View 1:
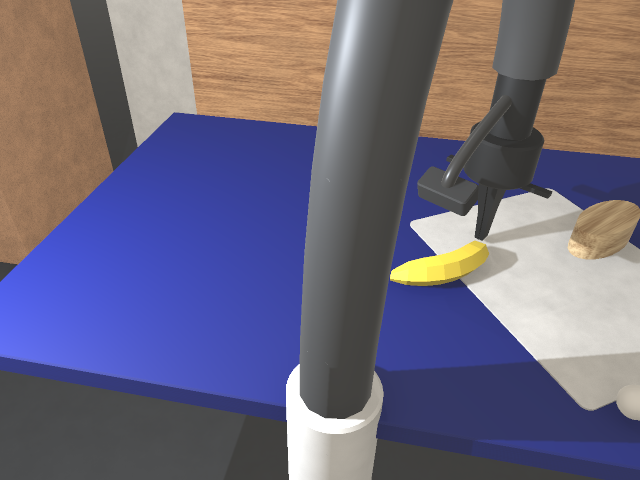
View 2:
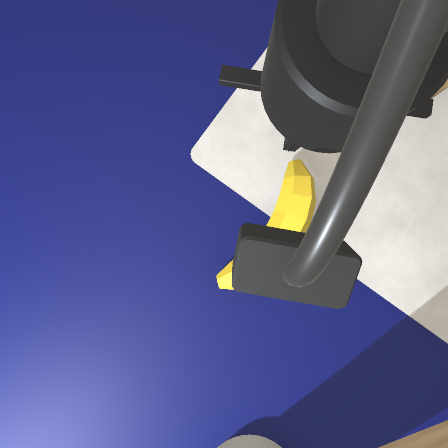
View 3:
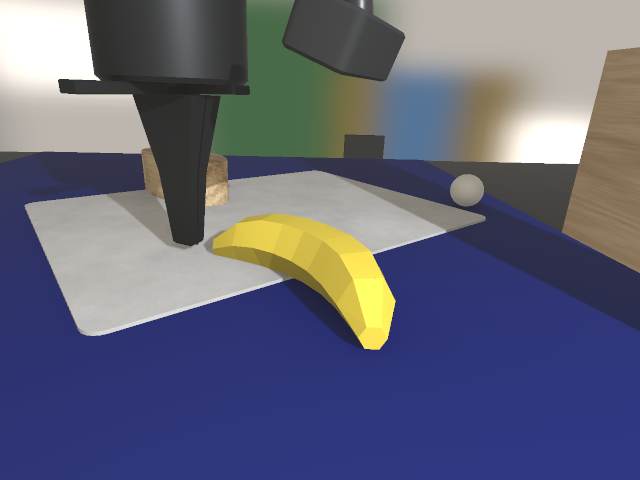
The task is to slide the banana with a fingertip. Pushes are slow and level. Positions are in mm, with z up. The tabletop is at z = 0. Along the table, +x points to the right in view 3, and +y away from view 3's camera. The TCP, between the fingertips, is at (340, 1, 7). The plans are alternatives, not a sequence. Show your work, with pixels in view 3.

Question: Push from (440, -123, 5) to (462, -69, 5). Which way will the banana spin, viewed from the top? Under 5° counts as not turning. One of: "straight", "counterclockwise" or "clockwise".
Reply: Center of mass: (307, 258)
Path: (358, 373) to (393, 304)
Looking along the push, its line passes 54 mm right of the center of mass.
Pushing on the right turns it counterclockwise.
Answer: counterclockwise

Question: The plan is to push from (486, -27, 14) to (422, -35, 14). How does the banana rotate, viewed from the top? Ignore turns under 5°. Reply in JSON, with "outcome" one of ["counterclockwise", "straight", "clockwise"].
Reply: Center of mass: (307, 258)
Path: (423, 256) to (315, 257)
The line of the push goes through the center of mass.
That leaves almost no lever to turn it.
Answer: {"outcome": "straight"}
